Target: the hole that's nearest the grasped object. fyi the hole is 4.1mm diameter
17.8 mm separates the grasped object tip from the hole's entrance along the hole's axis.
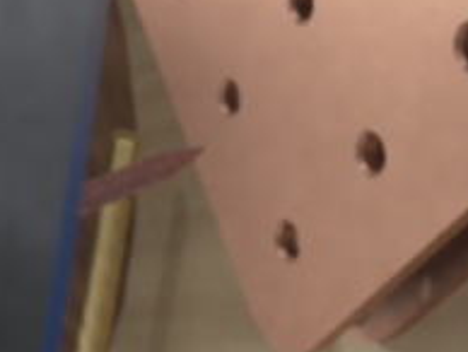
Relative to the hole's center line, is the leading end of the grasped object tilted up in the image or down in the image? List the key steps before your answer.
Leading end at (202, 149)
10 mm back along its center line: (121, 183)
If it were straight, that would be at (120, 156)
The difference has a component of 26.4 px down in the image
At about 9.74 px/mm, that's 26.4 / 9.74 = 2.7 mm
Its back end leans asin(2.7 / 10) = 16° that way, so its leading end points up in the image
Answer: up
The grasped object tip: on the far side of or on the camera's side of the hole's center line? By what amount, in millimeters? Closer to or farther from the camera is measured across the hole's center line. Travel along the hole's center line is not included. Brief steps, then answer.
Leading end at (202, 149), hole at (370, 154)
Gap along the axis ≈ 17.8 mm
Pushed straight in, it lands at (337, 136)
Its miss has a component of 30.0 px away from the camera
Scale that way ≈ 5.46 px/mm
Offset = 30.0 / 5.46 = 5.5 mm
Answer: far side, 5.5 mm
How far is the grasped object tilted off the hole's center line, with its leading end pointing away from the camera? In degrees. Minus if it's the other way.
-6
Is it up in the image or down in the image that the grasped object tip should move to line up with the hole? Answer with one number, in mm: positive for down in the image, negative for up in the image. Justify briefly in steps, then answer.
Leading end at (202, 149), hole at (370, 154)
Gap along the axis ≈ 17.8 mm
Pushed straight in, it lands at (337, 136)
Its miss has a component of 20.6 px up in the image
Scale that way ≈ 9.09 px/mm
Offset = 20.6 / 9.09 = 2.3 mm
Answer: 2.3
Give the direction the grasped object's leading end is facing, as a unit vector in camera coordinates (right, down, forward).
[0.87, -0.30, 0.39]
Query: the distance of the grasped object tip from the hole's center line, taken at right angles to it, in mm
5.9 mm
